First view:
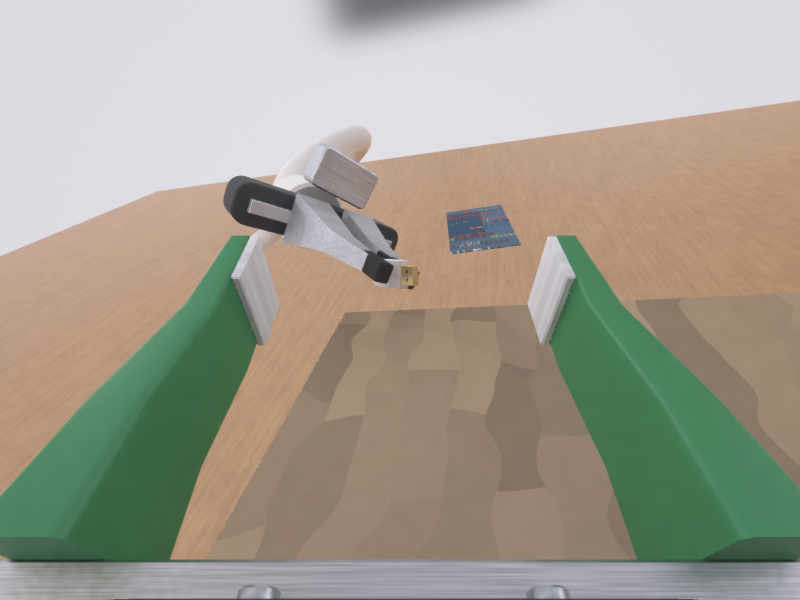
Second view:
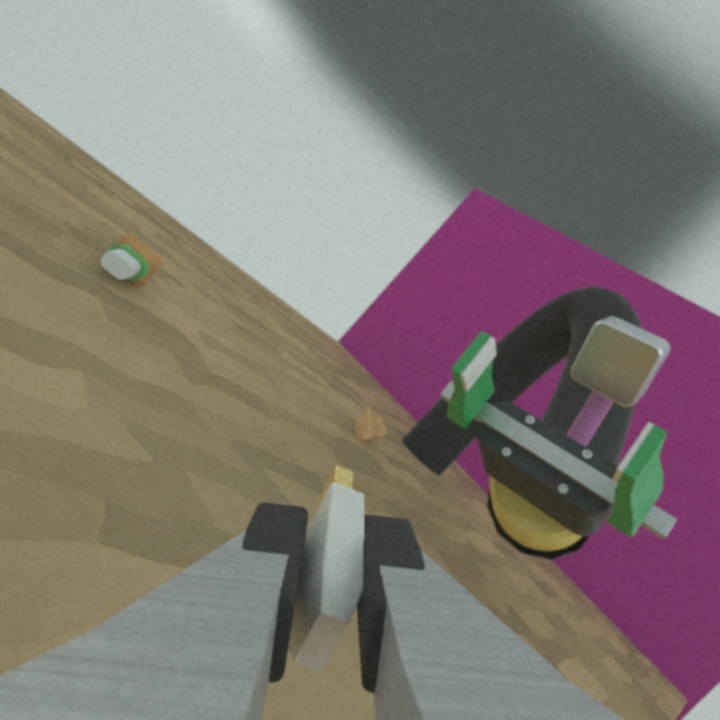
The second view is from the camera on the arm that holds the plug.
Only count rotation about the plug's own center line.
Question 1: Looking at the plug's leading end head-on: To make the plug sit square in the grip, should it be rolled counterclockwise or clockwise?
Clockwise
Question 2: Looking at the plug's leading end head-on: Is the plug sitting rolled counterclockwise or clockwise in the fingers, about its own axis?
Counterclockwise
